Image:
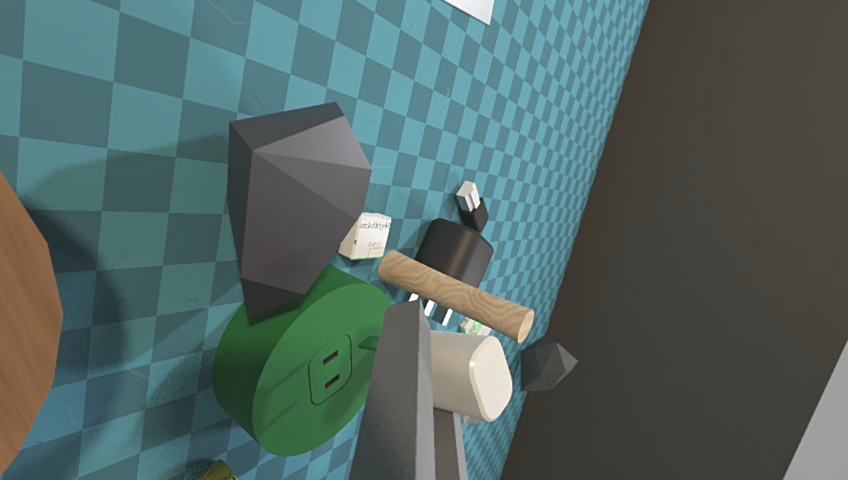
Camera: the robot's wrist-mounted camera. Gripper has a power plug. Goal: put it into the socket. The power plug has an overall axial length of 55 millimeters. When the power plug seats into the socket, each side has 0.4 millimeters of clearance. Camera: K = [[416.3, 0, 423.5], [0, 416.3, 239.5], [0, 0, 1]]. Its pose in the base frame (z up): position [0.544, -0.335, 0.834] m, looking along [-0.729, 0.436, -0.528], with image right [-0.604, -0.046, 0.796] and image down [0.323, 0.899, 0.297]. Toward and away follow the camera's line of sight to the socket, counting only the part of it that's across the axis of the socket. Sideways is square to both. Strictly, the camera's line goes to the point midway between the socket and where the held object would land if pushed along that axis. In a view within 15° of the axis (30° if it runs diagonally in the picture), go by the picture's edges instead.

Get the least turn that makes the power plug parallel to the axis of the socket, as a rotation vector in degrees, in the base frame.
[-23, -1, 0]
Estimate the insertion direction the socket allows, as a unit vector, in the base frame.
[0.00, 0.00, -1.00]
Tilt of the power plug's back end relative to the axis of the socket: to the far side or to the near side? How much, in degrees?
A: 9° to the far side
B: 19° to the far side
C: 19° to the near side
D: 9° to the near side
C
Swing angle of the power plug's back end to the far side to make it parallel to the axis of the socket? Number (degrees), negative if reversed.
19
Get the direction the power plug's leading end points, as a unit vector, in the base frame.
[-0.02, 0.39, -0.92]
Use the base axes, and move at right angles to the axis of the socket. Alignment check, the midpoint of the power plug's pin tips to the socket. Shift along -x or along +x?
+x
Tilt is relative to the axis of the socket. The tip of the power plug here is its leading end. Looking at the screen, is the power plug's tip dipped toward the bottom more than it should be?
Yes
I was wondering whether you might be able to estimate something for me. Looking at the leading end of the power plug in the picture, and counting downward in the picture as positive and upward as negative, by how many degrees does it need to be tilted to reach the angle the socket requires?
-13°
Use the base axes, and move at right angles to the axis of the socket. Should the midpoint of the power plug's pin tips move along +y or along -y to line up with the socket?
+y
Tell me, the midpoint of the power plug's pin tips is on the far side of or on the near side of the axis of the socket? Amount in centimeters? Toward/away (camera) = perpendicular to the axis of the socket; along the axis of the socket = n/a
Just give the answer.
0.93 cm to the near side
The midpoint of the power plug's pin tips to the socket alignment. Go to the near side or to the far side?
far side
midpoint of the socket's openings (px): (331, 369)
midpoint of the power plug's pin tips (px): (369, 356)
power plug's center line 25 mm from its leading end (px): (417, 365)
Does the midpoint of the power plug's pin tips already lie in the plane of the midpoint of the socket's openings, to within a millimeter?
no
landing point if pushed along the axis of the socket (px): (336, 336)
